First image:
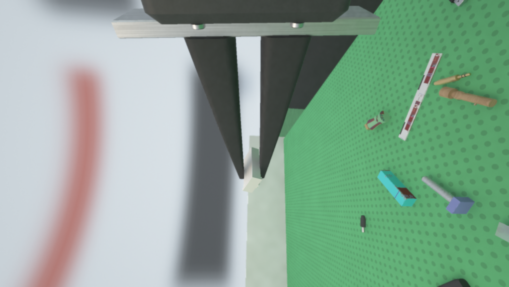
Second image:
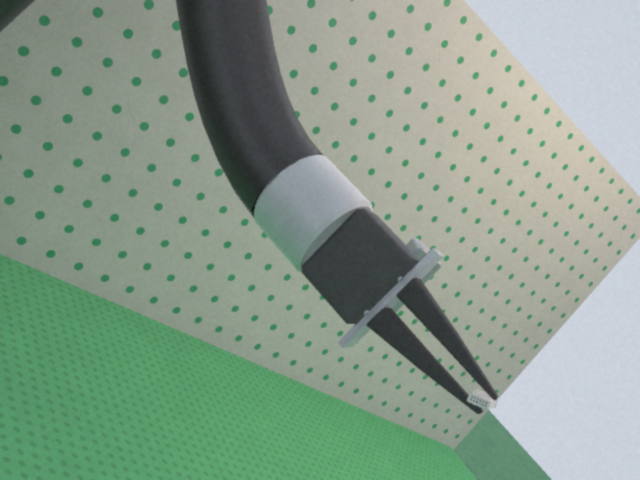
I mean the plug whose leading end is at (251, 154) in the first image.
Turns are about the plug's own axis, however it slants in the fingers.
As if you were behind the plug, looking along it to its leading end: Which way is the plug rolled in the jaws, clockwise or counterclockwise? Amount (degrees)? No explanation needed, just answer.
clockwise, 25°
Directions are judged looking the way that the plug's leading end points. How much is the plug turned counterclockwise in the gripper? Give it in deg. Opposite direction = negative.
-25
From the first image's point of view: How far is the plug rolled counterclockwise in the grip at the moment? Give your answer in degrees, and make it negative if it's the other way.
-25
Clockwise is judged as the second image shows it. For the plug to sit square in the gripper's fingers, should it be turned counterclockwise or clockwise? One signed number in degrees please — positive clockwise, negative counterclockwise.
25
